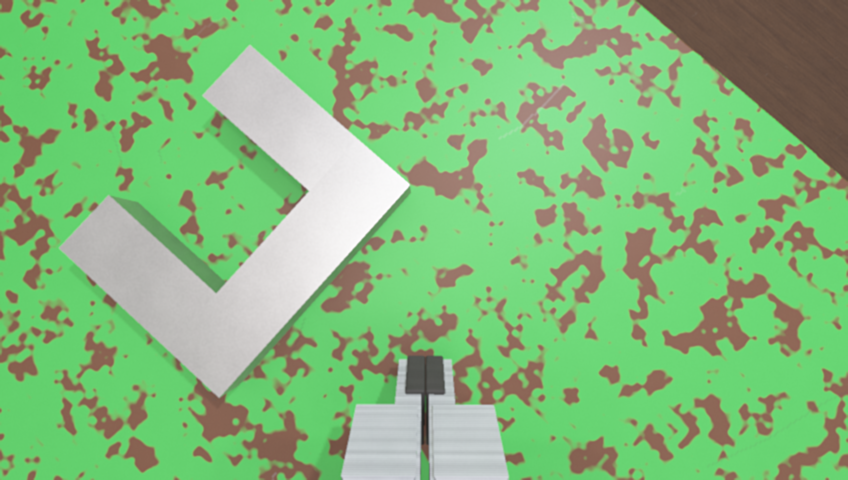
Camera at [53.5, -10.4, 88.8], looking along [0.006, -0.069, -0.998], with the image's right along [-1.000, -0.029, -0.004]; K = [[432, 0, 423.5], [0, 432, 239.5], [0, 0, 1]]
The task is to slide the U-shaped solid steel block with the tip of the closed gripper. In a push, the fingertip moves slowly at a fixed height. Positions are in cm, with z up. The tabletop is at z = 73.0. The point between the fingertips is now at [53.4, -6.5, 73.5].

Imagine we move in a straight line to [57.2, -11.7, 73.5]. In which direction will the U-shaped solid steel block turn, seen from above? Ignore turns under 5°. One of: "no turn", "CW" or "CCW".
CCW

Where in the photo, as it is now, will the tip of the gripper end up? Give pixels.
[321, 229]

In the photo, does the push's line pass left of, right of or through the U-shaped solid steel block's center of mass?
Right of it

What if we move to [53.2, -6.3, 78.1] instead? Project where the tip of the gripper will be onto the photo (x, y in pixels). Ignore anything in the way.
[432, 440]

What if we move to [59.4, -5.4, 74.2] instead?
[241, 415]
